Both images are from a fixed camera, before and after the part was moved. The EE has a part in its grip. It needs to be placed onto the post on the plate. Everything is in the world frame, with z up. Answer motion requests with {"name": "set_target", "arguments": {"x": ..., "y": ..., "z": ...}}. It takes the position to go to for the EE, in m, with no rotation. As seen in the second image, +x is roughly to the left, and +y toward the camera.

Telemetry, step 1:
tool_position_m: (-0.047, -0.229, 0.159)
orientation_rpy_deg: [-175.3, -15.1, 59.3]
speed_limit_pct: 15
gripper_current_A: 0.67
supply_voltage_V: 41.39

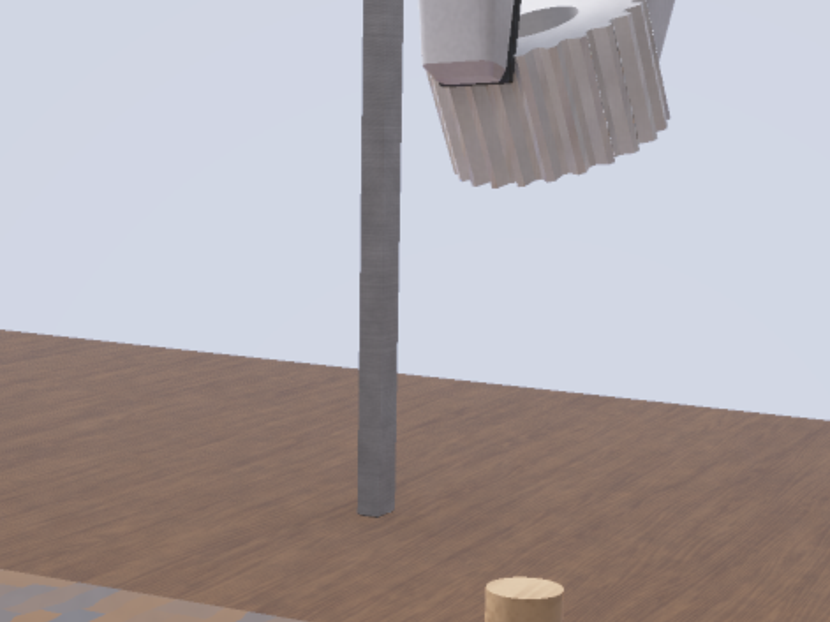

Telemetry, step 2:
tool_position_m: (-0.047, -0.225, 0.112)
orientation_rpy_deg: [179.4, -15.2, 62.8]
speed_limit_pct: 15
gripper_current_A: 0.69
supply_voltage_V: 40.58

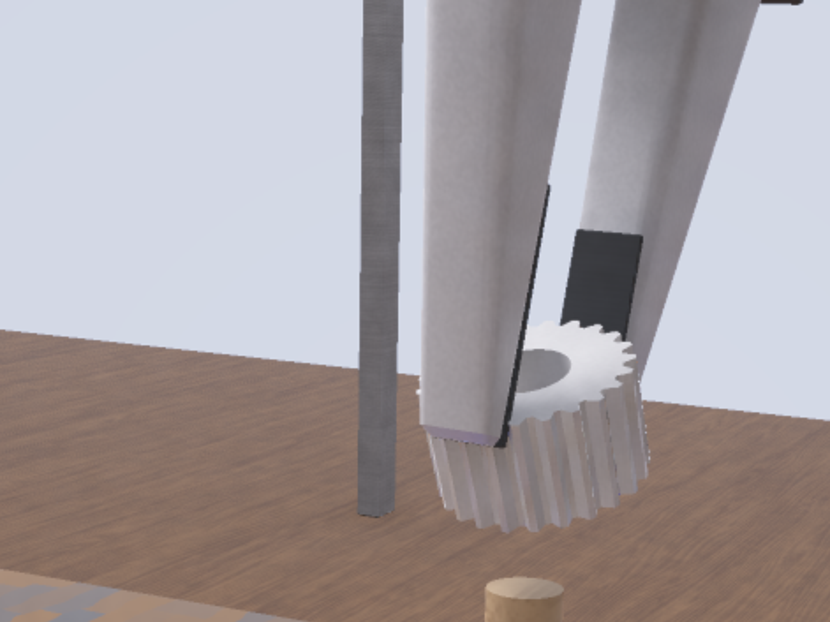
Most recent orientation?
[179.4, -15.2, 62.8]

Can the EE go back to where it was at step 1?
{"name": "set_target", "arguments": {"x": -0.047, "y": -0.229, "z": 0.159}}

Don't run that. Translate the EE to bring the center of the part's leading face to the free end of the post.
{"name": "set_target", "arguments": {"x": -0.045, "y": -0.220, "z": 0.096}}
